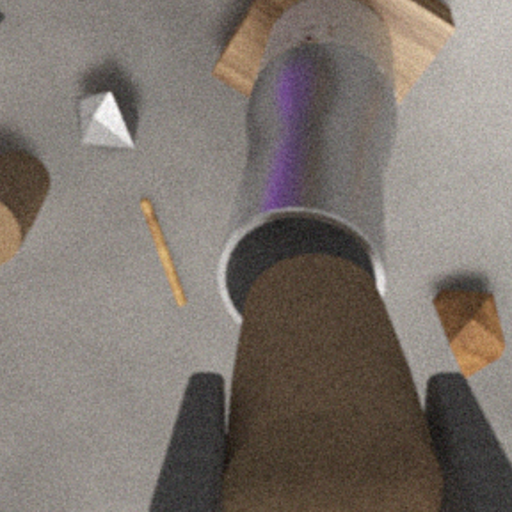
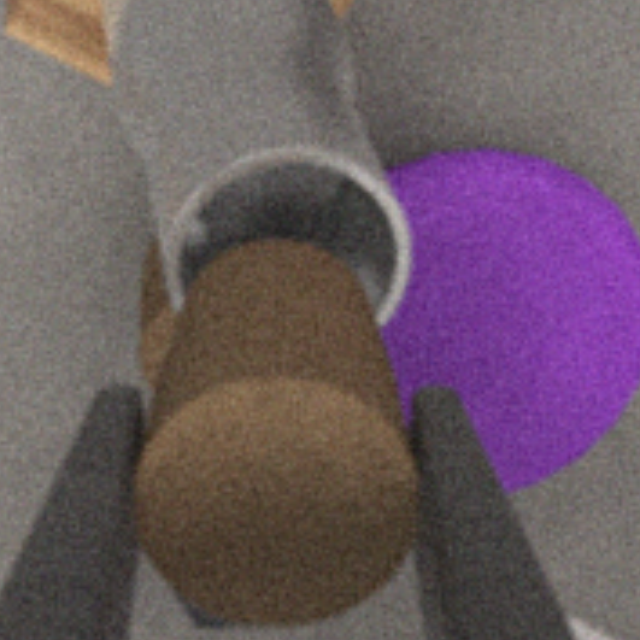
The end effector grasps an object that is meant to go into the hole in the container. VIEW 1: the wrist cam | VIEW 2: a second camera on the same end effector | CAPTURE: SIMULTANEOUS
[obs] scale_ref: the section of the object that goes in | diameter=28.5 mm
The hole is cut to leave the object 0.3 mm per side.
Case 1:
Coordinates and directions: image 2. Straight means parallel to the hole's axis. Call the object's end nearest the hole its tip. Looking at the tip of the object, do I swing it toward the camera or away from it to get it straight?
Toward
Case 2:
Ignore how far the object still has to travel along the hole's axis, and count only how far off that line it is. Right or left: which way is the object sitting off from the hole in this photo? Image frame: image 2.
left
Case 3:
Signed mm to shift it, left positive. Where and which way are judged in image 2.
-3.8 mm
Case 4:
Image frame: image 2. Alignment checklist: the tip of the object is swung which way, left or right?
right
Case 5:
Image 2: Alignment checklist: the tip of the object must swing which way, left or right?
left
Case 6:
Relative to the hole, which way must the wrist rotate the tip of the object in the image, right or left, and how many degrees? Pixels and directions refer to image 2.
Left, 7 degrees
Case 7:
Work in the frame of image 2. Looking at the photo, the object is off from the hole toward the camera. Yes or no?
No
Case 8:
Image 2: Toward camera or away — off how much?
1.9 mm away from the camera.
